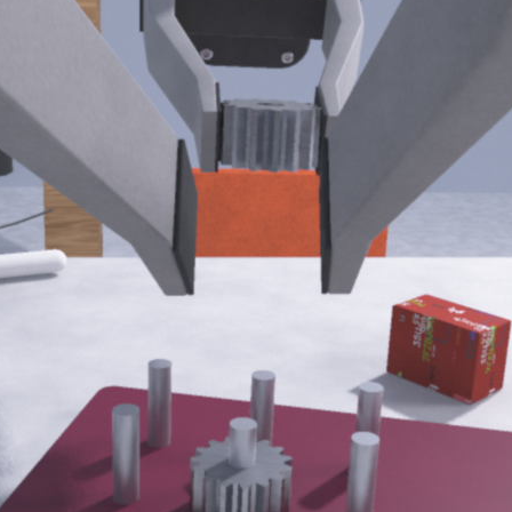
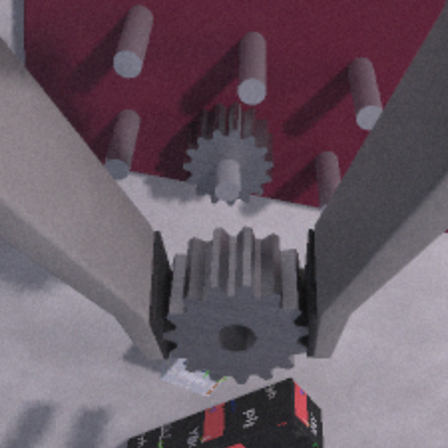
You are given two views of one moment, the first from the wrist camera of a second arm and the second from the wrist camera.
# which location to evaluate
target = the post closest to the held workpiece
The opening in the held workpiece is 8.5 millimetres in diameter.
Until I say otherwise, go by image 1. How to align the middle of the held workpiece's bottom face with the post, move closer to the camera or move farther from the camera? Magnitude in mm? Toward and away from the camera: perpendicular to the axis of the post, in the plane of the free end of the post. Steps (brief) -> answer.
Image 1: leading end at x=267, y=162, post at x=263, y=374
Image 2: leading end at x=238, y=279, post at x=252, y=92
Let g be the gap along the axis, d the offset away from image 1's camera, and s the offset to the right in image 1
s ≈ -2.0 mm
In image 1 it looks 64.5 mm out along the axis: 0.91 g + 0.41 d = 64.5
In image 2 it looks 40.0 mm out along the axis: 0.48 g - 0.88 d + 0.05 s = 40.0
Solving: g = 73.4 mm, d = -5.5 mm
Answer: farther, 5.5 mm
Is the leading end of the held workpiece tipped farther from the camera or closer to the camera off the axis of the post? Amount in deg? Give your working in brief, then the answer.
If it were straight, the held workpiece would be seen about 80° from end-on
It's seen about 80° from end-on
Its rear end leans 80 - 80 = 0°
Answer: 0°
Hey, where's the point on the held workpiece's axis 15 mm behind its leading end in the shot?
x=270, y=113
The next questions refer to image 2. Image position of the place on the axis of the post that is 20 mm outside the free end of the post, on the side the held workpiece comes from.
x=251, y=129
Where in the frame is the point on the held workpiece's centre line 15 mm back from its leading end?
x=236, y=328
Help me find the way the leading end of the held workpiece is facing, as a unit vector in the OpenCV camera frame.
[0.01, -0.74, 0.67]
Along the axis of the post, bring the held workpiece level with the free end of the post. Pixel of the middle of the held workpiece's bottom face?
x=244, y=109
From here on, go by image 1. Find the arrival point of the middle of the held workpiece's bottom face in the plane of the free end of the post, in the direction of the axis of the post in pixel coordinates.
x=257, y=381
